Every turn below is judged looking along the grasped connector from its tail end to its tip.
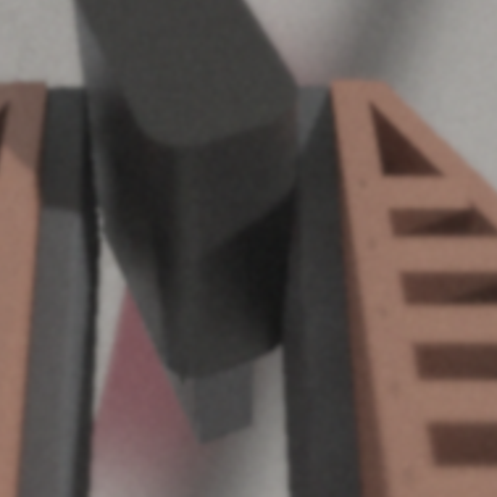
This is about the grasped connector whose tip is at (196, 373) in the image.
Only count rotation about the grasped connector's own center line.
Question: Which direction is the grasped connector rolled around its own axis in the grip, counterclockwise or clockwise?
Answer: Counterclockwise
